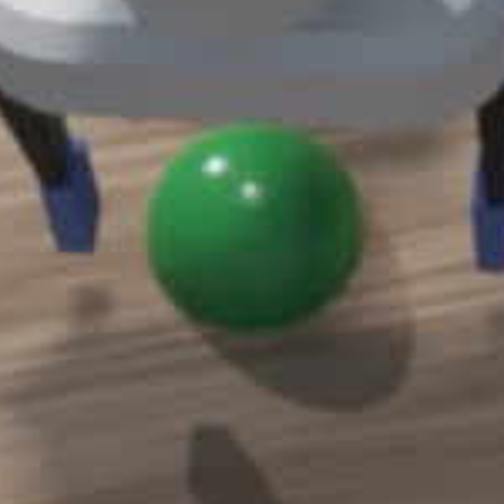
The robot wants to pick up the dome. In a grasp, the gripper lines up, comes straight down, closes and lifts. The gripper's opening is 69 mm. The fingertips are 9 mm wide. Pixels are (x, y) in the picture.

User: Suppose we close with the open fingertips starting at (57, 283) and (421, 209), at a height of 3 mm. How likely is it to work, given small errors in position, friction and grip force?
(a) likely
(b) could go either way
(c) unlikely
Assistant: a
